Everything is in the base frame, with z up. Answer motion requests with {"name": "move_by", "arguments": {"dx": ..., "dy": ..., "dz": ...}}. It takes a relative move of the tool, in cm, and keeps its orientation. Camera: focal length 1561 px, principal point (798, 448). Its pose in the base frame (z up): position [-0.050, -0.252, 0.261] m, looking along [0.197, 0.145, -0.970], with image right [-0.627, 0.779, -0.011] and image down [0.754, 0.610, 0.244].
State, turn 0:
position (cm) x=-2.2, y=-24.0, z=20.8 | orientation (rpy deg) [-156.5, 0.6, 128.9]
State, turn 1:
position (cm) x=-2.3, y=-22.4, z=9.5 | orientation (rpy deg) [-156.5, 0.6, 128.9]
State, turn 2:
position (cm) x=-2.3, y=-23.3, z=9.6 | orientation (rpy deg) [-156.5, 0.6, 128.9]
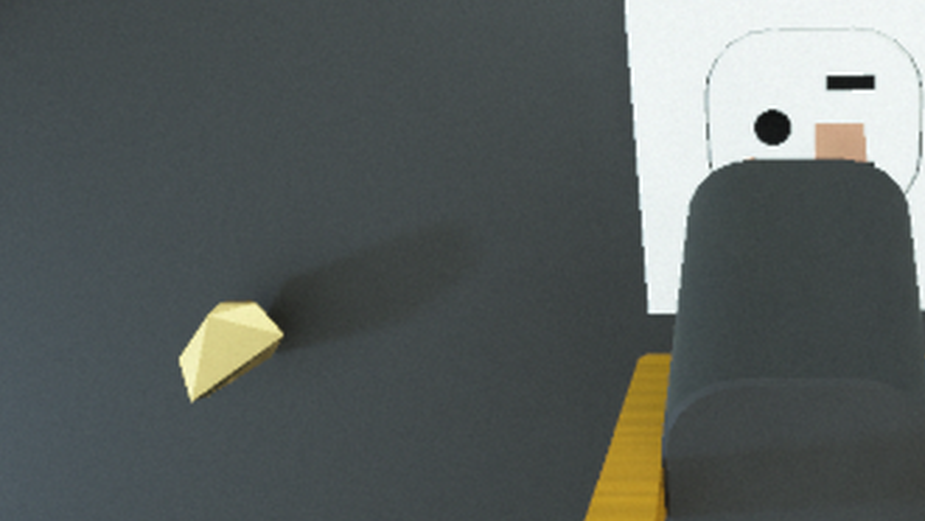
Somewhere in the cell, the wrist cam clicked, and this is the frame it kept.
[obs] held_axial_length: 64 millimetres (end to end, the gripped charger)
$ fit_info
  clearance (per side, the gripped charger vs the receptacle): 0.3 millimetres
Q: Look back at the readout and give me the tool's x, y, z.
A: x=-2.3, y=-23.3, z=9.6
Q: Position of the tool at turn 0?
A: x=-2.2, y=-24.0, z=20.8
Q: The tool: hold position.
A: {"name": "move_by", "arguments": {"dx": 0.0, "dy": 0.0, "dz": 0.0}}
